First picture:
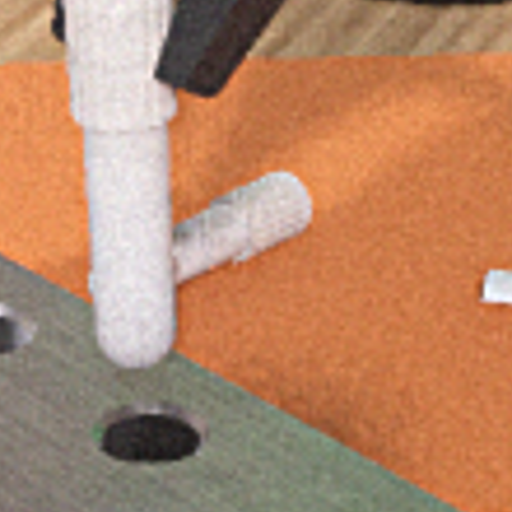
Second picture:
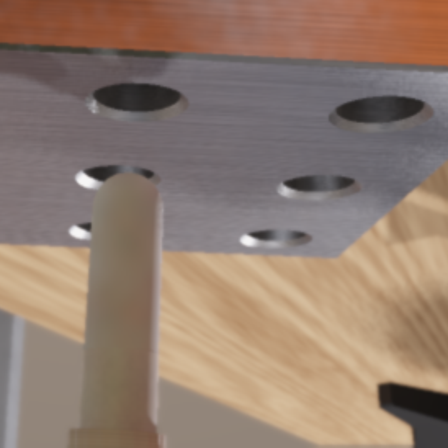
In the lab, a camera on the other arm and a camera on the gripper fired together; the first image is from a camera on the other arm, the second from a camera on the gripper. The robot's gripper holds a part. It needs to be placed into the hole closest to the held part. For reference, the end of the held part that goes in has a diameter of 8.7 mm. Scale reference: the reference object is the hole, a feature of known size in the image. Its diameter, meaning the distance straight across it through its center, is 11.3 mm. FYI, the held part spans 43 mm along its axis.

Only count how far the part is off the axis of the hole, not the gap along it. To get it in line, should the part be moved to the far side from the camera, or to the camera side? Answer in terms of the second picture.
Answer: To the camera side, 1.2 mm.
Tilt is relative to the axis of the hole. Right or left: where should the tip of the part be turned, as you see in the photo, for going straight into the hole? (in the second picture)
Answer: left
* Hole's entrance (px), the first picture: (150, 432)
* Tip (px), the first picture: (137, 363)
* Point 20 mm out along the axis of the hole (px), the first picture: (150, 273)
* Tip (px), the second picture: (129, 174)
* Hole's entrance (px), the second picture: (136, 103)
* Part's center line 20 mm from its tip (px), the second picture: (121, 342)
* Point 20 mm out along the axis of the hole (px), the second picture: (134, 260)
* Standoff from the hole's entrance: 9.1 mm
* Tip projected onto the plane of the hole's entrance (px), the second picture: (130, 106)
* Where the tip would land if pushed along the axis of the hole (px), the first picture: (138, 433)
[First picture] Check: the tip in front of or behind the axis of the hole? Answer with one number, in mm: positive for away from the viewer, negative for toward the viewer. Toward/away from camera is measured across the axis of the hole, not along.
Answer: -0.3
